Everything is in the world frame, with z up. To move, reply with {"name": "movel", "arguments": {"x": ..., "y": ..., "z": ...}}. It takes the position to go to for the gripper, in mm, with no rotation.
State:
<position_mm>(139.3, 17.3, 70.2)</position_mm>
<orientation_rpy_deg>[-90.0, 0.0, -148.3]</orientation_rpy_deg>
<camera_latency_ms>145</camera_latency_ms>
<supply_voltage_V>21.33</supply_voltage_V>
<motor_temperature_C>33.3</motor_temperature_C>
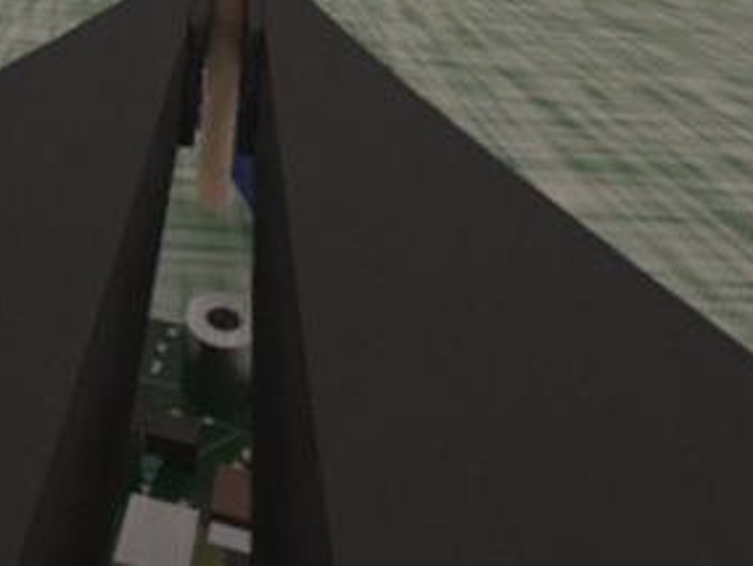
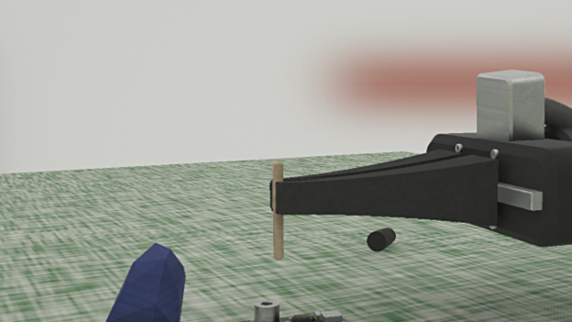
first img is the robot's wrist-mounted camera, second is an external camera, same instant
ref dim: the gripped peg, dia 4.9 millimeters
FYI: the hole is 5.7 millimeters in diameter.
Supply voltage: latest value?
21.33 V
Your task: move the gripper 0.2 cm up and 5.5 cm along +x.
{"name": "movel", "arguments": {"x": 194.3, "y": 17.3, "z": 72.2}}
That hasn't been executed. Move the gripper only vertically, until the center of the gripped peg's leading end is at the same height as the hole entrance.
{"name": "movel", "arguments": {"x": 139.3, "y": 17.3, "z": 48.6}}
